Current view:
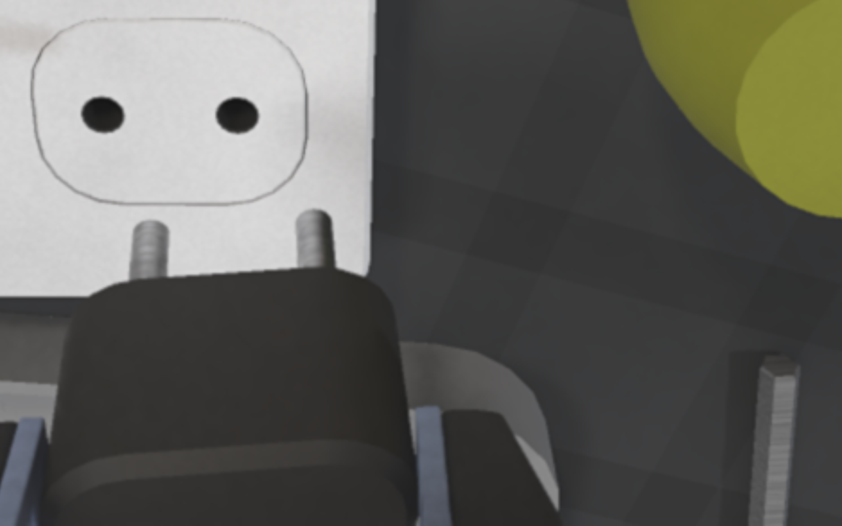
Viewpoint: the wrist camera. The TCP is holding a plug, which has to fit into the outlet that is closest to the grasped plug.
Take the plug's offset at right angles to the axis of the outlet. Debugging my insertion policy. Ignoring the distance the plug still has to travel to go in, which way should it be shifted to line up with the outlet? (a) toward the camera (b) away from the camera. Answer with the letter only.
b

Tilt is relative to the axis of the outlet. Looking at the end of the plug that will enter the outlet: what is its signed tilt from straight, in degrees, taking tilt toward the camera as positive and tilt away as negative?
4°

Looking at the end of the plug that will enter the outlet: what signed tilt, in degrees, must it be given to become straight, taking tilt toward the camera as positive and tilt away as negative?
-4°

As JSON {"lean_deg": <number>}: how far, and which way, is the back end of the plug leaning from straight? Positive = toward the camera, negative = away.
{"lean_deg": -4}

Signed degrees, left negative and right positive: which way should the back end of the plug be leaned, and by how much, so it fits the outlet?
-5°

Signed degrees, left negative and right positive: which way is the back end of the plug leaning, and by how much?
+5°

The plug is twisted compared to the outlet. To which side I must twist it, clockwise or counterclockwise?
Clockwise

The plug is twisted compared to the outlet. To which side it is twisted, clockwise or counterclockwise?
Counterclockwise

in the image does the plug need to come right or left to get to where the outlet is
left
